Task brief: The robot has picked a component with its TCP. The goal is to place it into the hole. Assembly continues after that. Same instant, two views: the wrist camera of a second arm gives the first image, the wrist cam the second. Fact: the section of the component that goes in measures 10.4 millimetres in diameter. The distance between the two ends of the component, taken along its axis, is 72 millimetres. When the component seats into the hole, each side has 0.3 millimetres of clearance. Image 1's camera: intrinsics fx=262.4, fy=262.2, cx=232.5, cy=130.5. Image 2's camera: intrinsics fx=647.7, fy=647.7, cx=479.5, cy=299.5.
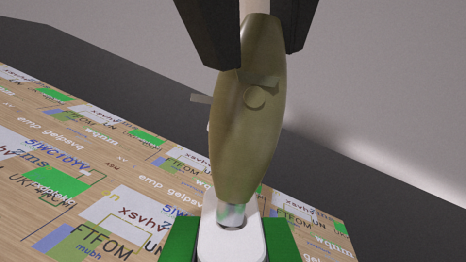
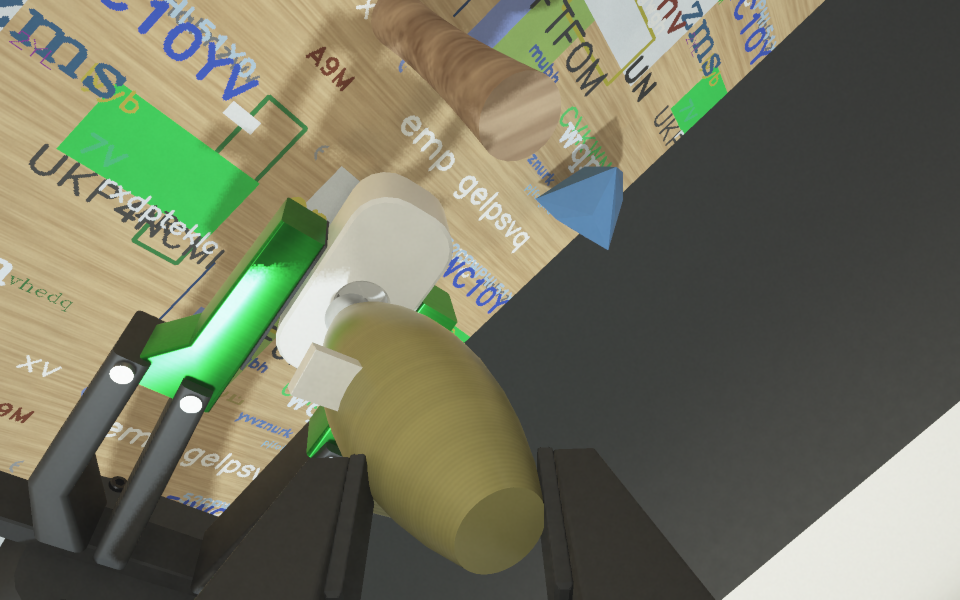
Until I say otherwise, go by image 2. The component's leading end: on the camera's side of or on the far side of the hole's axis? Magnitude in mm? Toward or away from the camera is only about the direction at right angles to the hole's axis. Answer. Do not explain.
1.6 mm to the far side
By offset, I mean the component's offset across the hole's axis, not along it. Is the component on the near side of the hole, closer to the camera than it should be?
No
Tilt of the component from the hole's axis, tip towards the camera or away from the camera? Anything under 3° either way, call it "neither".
Away
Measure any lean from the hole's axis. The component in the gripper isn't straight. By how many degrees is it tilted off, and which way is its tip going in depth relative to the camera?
10.2°, tip away from the camera
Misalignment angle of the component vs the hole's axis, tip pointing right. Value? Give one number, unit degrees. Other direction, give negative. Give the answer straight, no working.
-15.5
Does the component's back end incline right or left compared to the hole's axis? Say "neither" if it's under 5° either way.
Right
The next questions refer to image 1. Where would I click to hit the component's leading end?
(228, 220)
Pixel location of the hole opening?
(232, 219)
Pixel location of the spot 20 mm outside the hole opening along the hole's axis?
(233, 172)
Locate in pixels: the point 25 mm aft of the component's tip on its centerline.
(240, 153)
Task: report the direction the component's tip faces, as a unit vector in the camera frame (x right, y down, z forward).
[-0.16, 0.98, 0.08]
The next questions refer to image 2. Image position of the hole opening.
(361, 305)
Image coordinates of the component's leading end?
(348, 316)
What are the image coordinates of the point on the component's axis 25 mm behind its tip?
(383, 365)
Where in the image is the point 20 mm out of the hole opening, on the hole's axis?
(360, 359)
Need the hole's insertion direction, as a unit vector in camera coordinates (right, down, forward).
[-0.14, -0.49, 0.86]
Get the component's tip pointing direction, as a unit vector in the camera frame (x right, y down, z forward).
[-0.42, -0.33, 0.85]
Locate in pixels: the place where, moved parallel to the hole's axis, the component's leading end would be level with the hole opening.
(349, 312)
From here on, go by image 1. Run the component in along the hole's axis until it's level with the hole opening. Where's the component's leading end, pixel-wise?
(228, 224)
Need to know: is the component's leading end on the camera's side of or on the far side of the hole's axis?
Camera's side
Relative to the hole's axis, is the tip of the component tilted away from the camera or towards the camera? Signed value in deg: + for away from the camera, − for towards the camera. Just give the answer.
-16.5
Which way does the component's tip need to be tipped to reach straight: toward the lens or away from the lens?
Away from the lens, by 16.5°.
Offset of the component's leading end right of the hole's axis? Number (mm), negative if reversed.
-1.4
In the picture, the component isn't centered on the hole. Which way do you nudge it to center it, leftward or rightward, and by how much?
Rightward, 1.4 mm
